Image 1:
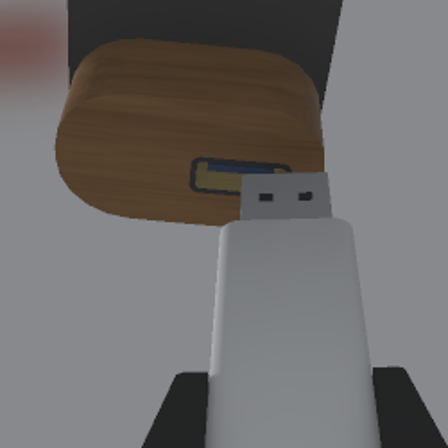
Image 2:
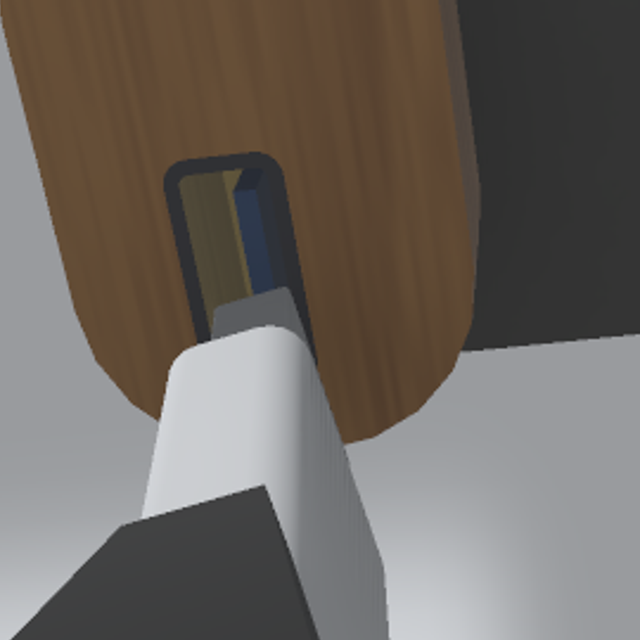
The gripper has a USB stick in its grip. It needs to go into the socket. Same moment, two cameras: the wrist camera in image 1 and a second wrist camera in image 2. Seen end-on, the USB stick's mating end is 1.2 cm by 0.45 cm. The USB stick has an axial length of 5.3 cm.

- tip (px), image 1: [285, 185]
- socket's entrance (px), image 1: [240, 178]
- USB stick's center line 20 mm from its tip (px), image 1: [287, 281]
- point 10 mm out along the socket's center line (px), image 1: [239, 228]
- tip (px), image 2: [283, 387]
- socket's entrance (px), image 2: [242, 275]
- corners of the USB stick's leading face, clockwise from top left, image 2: [213, 306], [288, 283], [350, 464], [279, 485]
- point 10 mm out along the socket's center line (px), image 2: [215, 345]
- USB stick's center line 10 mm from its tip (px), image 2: [280, 459]
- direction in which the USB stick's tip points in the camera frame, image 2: [-0.07, -0.46, 0.89]
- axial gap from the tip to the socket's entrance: 2.5 mm
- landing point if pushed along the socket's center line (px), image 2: [289, 369]
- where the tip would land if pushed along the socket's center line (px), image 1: [284, 173]
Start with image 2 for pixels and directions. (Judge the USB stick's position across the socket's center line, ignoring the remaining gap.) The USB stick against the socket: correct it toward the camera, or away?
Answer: toward the camera
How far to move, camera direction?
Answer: 4.8 mm toward the camera.
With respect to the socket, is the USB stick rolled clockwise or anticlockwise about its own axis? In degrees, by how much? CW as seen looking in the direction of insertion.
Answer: 8 degrees anticlockwise
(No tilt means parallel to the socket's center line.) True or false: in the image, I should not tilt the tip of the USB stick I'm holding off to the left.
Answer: True
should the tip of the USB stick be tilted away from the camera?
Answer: no
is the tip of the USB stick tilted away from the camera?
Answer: yes
